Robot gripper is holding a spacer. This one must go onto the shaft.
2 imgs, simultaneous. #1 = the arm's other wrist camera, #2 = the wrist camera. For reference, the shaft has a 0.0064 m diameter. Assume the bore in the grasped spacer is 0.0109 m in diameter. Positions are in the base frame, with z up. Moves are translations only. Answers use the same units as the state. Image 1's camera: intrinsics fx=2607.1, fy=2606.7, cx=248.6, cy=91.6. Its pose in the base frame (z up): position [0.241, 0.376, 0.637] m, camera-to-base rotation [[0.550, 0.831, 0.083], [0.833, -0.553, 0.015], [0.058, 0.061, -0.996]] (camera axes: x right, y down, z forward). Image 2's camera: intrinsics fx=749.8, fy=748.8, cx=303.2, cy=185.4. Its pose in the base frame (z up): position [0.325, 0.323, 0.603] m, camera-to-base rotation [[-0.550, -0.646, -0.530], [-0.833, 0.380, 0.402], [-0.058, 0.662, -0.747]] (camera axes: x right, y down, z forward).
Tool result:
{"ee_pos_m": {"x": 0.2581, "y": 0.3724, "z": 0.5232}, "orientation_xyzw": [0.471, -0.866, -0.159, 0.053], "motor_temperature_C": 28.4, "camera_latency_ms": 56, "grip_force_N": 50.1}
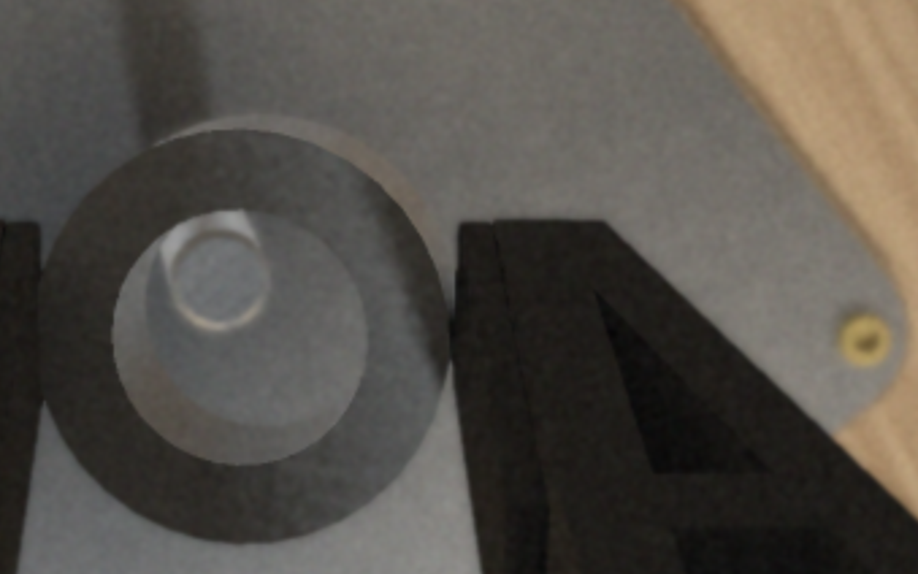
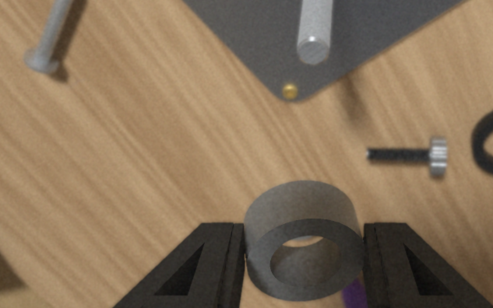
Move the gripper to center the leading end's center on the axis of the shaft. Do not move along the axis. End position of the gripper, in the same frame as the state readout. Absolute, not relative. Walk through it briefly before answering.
Now at {"x": 0.2581, "y": 0.3724, "z": 0.5232}
Move by {"x": 0.0038, "y": -0.0024, "z": 0.0000}
x: 0.2581 + 0.0038 = 0.2619
y: 0.3724 - 0.0024 = 0.3700
z: 0.5232 + 0.0000 = 0.5232
Final answer: {"x": 0.2619, "y": 0.3700, "z": 0.5232}

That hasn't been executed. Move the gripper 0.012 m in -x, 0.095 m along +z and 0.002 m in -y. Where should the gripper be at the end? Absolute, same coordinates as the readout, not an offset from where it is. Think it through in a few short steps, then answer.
Now at {"x": 0.2581, "y": 0.3724, "z": 0.5232}
Move by {"x": -0.0120, "y": -0.0020, "z": 0.0950}
x: 0.2581 - 0.0120 = 0.2461
y: 0.3724 - 0.0020 = 0.3704
z: 0.5232 + 0.0950 = 0.6182
Final answer: {"x": 0.2461, "y": 0.3704, "z": 0.6182}
